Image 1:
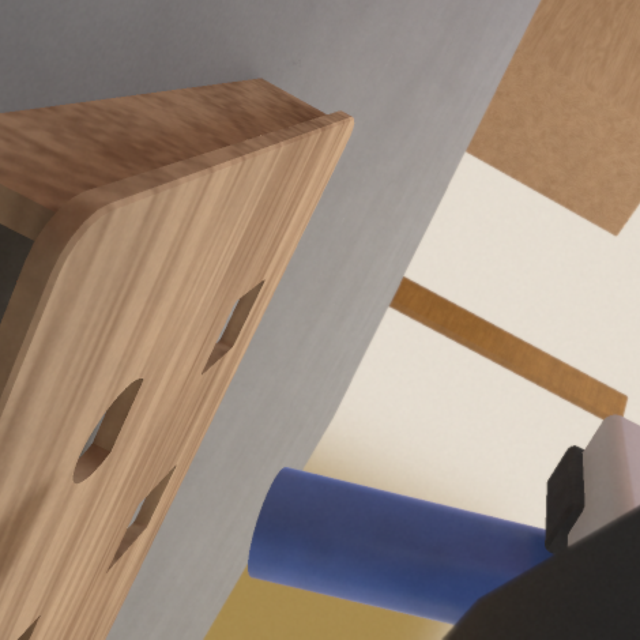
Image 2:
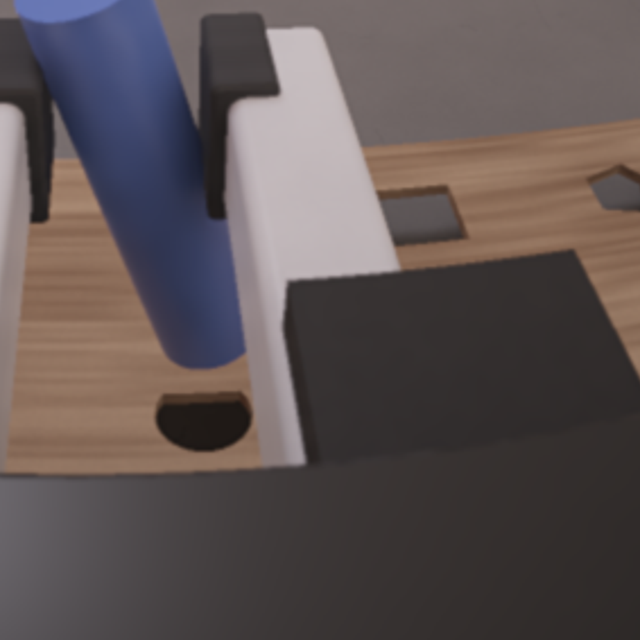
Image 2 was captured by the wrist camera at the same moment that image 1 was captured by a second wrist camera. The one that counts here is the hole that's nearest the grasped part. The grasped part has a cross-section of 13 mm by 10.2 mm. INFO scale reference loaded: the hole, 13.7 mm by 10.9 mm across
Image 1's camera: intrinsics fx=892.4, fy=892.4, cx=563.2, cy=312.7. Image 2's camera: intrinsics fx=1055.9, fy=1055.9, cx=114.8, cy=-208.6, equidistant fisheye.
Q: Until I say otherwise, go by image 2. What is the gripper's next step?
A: Swing the grasped part's rear end 15 degrees to the right and 3 degrees away from the viewer, pivoting on its tip. Move the grasped part 2.4 mm away from the viewer. Then guide it straight in.
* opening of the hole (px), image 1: (110, 430)
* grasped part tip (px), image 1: (269, 521)
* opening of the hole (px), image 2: (203, 414)
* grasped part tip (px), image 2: (210, 329)
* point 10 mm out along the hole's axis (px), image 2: (205, 370)
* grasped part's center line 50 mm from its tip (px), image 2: (88, 10)
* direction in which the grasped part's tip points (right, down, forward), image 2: [0.29, 0.90, 0.33]
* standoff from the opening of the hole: 21.2 mm
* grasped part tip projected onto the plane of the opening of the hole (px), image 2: (204, 427)
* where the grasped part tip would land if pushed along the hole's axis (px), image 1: (100, 439)
